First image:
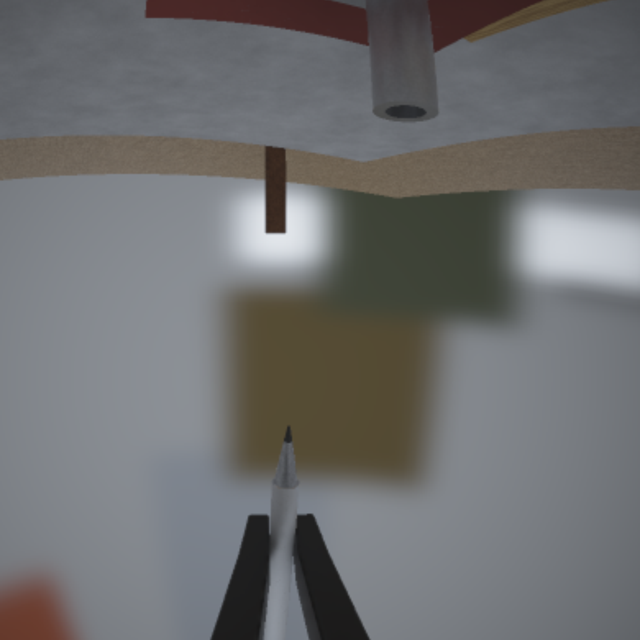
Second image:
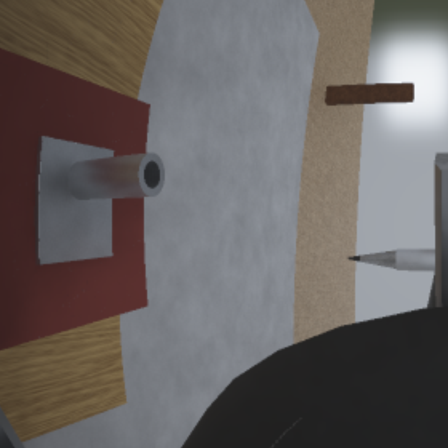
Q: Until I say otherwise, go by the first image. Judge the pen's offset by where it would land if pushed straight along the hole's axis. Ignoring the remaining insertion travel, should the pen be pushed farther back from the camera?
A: Yes.
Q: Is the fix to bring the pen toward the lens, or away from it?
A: Away from the lens, 11.9 mm.
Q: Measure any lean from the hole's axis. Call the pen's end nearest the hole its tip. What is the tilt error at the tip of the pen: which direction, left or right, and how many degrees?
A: Right, 2°
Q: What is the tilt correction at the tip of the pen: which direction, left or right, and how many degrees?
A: Left, 2°
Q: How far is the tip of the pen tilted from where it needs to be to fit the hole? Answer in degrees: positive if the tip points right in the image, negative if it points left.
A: +2°
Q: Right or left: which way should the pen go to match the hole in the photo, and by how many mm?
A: Right, 28.0 mm
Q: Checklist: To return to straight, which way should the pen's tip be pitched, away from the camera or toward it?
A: The tip should be pitched 2° away from the camera.
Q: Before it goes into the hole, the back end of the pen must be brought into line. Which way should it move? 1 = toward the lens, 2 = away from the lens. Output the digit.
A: 1
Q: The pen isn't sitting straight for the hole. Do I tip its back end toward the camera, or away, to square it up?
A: Toward
